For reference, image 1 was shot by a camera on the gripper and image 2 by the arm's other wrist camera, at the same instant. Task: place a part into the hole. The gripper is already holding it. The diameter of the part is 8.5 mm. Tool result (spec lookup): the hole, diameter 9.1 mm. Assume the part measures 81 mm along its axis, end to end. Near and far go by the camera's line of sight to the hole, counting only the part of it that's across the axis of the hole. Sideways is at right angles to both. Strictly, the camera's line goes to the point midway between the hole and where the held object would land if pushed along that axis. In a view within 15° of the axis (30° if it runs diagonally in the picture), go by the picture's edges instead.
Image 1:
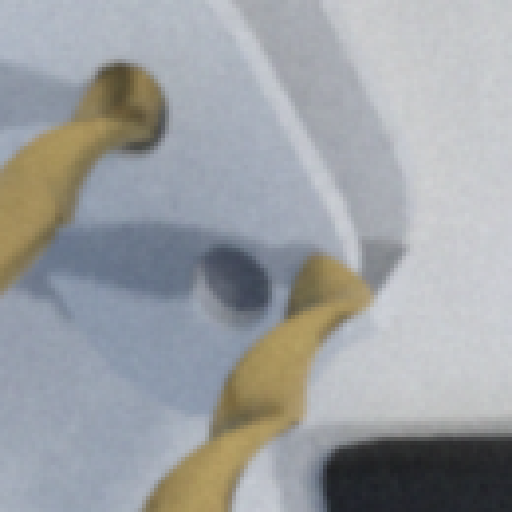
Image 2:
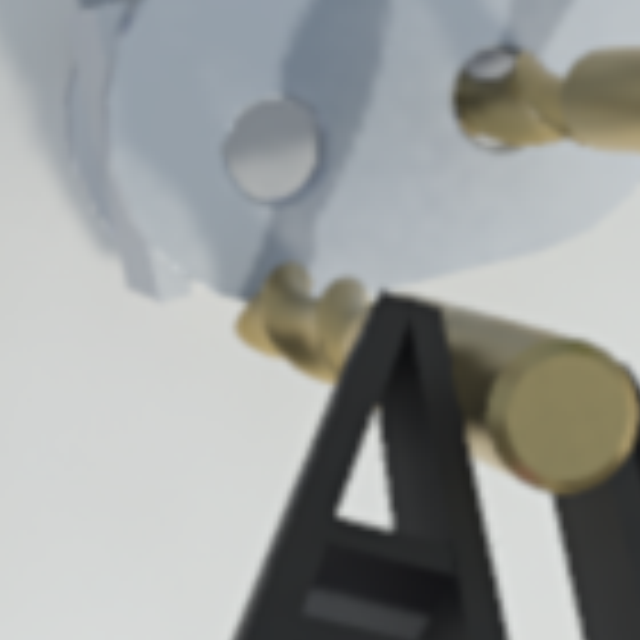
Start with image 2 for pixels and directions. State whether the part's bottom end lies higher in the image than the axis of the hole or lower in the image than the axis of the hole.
lower
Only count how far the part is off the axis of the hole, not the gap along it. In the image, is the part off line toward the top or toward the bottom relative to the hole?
Toward the bottom
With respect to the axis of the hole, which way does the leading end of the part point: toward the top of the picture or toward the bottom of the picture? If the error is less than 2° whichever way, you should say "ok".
ok
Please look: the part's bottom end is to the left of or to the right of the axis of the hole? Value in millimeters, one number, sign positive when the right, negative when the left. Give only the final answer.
-1.0
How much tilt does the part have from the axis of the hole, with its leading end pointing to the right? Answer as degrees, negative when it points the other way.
+3
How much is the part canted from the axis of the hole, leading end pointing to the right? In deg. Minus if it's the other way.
+3
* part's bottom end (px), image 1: (340, 281)
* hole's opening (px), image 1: (228, 289)
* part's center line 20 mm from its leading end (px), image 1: (275, 385)
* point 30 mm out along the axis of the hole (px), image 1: (118, 428)
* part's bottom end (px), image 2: (273, 306)
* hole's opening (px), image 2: (278, 150)
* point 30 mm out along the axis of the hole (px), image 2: (376, 159)
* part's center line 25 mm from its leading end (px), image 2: (336, 329)
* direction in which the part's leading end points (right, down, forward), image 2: [-0.27, -0.18, 0.95]
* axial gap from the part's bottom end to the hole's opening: 2.0 mm
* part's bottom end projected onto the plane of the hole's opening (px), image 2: (268, 304)
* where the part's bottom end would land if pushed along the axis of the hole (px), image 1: (346, 272)
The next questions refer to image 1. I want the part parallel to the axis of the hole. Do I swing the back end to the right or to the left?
left
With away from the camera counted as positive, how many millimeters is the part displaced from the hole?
-10.2 mm
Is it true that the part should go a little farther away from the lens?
Yes
